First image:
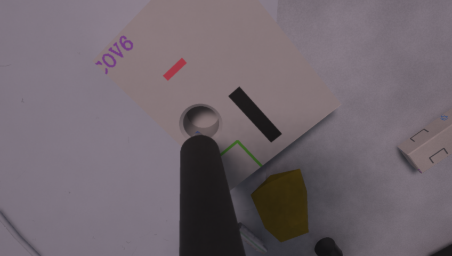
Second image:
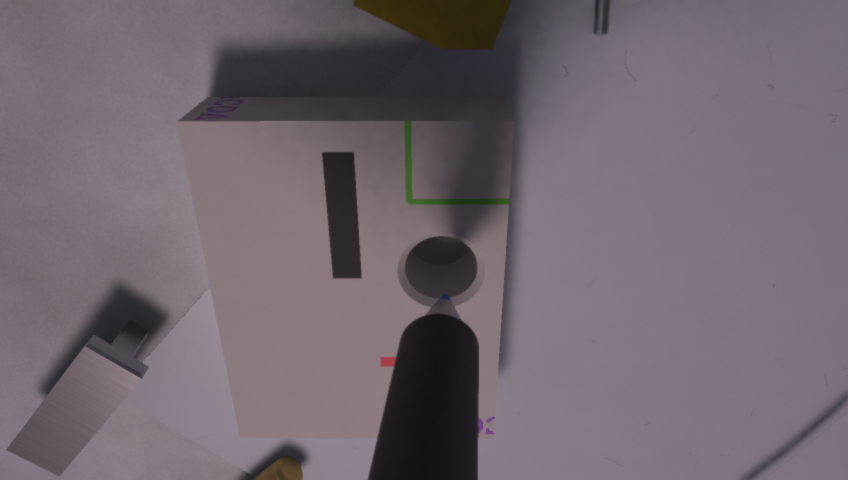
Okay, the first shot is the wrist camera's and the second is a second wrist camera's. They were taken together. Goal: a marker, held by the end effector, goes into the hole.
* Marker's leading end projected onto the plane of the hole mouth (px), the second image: (444, 273)

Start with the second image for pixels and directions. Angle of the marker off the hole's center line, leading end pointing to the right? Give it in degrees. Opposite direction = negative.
4
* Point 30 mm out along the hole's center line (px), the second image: (443, 339)
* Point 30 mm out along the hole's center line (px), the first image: (196, 147)

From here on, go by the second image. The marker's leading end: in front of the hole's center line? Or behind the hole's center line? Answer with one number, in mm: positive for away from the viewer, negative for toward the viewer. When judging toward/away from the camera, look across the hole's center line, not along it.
0.6
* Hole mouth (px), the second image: (441, 271)
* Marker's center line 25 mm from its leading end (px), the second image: (438, 352)
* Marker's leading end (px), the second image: (445, 297)

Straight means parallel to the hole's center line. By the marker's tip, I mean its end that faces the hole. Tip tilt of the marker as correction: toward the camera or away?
As correction, the tip should be tilted 5° toward the camera.
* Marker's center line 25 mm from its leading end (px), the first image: (200, 154)
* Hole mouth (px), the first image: (200, 124)
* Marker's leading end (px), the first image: (197, 132)
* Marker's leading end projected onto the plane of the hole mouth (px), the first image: (199, 124)
